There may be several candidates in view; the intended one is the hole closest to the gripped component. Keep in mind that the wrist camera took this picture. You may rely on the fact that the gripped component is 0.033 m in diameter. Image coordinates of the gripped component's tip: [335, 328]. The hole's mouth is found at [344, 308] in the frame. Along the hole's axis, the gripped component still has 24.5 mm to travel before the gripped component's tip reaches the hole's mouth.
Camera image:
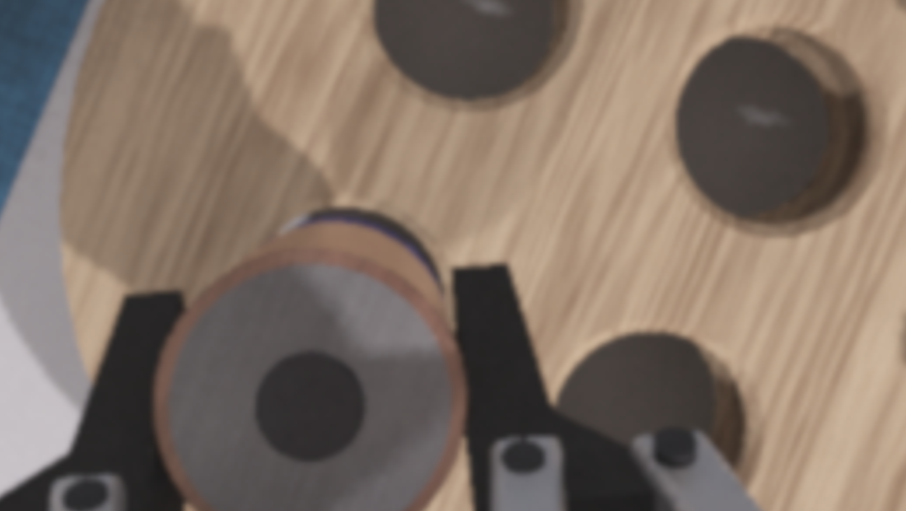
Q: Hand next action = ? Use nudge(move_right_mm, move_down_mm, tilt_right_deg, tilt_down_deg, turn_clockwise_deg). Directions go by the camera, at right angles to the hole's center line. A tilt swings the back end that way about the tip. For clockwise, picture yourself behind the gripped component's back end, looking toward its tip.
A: nudge(0.2, -0.1, 0, 0, 0)
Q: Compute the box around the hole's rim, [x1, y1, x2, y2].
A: [242, 206, 446, 410]
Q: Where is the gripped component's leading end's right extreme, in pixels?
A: [447, 328]
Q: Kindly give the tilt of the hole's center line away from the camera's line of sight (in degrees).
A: 7
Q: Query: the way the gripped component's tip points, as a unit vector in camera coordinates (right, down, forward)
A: [-0.04, 0.00, 1.00]
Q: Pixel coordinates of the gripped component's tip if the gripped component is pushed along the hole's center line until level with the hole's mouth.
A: [342, 308]
